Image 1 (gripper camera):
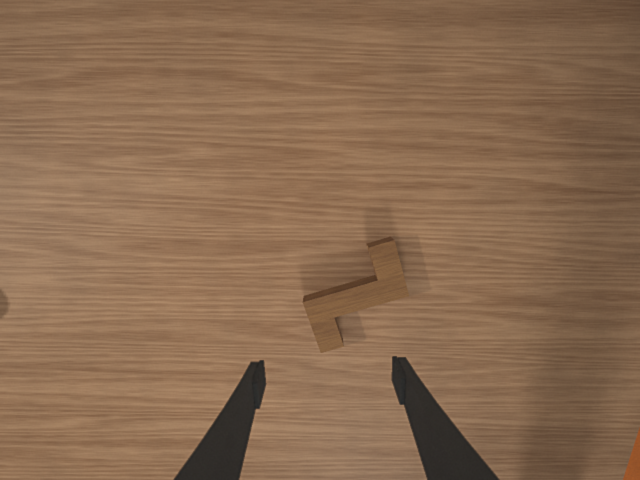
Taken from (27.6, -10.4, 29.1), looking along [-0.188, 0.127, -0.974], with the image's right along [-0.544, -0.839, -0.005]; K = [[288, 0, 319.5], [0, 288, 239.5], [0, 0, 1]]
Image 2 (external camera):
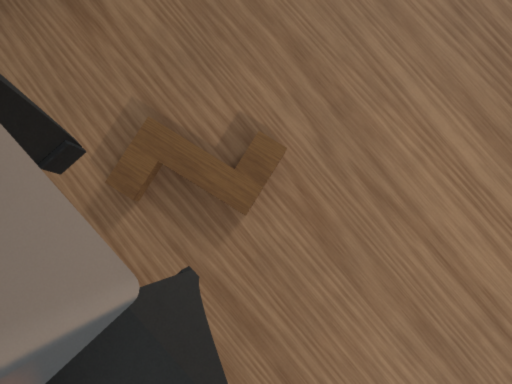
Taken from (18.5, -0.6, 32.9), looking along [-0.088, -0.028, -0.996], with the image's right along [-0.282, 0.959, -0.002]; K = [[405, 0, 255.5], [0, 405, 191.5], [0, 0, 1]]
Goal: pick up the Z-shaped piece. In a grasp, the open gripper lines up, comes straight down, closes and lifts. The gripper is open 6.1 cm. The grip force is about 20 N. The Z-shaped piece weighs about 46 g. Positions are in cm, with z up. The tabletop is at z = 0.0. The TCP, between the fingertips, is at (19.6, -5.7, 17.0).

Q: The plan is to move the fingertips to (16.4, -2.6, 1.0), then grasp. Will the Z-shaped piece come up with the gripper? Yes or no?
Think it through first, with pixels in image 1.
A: Open fingertips: (287, 306) and (344, 304)
Their height above the table: 1.0 cm
Way in: a finger hits the Z-shaped piece at (345, 301).
Answer: No

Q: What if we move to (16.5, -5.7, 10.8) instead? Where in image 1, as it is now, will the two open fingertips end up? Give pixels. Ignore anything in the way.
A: (307, 346) and (392, 343)

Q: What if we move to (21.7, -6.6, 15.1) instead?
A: (263, 311) and (379, 308)

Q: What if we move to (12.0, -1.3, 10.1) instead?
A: (292, 410) and (370, 408)

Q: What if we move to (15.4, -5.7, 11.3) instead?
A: (315, 360) and (401, 358)
